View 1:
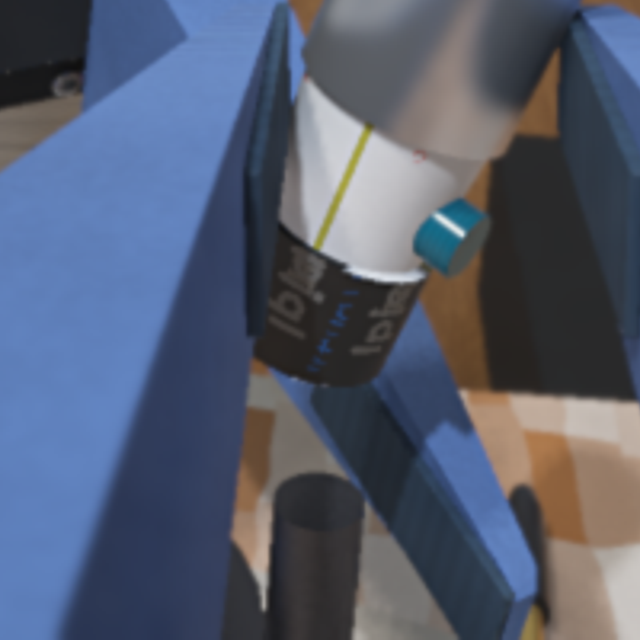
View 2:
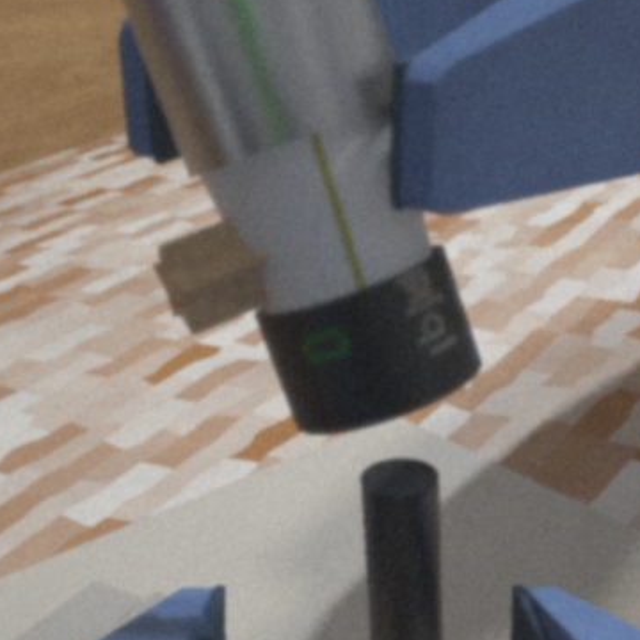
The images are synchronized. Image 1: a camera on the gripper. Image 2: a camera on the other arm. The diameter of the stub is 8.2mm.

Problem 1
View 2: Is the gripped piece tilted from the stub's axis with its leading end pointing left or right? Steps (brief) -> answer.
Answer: Leading end at [389, 396]
30 mm back along its center line: [275, 76]
If it were straight, that would be at [373, 59]
The difference has a component of 101.4 px left
At about 12.0 px/mm, that's 101.4 / 12.0 = 8.5 mm
Its back end leans asin(8.5 / 30) = 16° that way, so its leading end points right
Answer: Right
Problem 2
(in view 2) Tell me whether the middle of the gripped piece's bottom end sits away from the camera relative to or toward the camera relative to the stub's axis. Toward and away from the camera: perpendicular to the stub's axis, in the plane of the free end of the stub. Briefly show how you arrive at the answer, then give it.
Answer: View 2: leading end at [389, 396], stub at [399, 476]
View 1: leading end at [294, 322], stub at [319, 500]
Let g be the gap along the axis, d the offset away from view 2's camera, and s the offset to the right in view 2
s ≈ -0.6 mm
In view 2 it looks 7.5 mm out along the axis: 0.87 g + 0.49 d = 7.5
In view 1 it looks 14.8 mm out along the axis: 0.81 g - 0.5 d - 0.3 s = 14.8
Solving: g = 13.1 mm, d = -8.0 mm
Answer: Toward
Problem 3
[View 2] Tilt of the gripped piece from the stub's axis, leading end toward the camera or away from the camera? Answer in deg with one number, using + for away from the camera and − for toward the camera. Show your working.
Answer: If it were straight, the gripped piece would be seen about 65° from end-on
It's seen about 77° from end-on
Its back end leans 77 - 65 = 12° away from the camera, so its leading end points toward the camera
Answer: -12
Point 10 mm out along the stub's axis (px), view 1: [327, 399]
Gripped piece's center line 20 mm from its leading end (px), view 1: [383, 138]
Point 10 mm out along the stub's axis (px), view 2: [395, 389]
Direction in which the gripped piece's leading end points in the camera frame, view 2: [0.34, 0.90, 0.26]
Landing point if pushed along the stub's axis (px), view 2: [395, 516]
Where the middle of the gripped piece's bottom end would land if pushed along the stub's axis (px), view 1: [284, 449]
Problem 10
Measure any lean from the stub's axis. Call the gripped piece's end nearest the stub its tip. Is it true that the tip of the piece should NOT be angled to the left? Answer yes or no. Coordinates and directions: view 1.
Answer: yes
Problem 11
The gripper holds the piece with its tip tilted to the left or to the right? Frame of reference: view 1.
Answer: The tip is tilted to the left.
